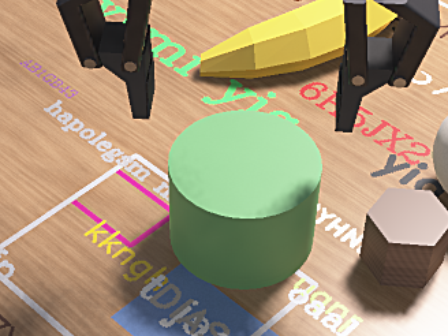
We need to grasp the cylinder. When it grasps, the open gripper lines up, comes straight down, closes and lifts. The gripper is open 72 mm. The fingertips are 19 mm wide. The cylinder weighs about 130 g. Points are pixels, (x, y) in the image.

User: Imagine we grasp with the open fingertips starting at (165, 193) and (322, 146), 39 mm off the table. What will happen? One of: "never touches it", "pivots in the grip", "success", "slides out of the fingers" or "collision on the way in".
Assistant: success
